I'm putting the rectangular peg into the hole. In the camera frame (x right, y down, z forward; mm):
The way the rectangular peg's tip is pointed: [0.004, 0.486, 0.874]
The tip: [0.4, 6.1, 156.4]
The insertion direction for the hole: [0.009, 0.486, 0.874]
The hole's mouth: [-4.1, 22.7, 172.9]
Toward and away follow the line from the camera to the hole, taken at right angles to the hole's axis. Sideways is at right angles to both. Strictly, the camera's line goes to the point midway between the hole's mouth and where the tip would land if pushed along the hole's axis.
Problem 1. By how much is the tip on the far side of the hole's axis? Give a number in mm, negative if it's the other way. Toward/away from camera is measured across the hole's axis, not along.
6

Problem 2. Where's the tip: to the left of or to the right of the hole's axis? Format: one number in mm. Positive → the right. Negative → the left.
5

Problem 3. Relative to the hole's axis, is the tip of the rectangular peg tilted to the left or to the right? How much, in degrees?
0°
